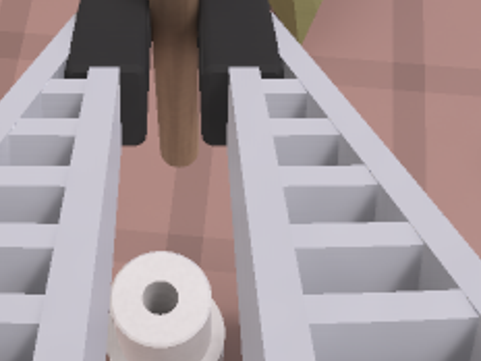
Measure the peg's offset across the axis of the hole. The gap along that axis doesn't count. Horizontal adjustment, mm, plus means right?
-4 mm
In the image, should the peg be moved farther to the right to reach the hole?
No
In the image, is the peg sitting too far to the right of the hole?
Yes
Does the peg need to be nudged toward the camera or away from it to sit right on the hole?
Toward it
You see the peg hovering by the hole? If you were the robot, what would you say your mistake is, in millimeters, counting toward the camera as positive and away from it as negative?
-10 mm
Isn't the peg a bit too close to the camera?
No
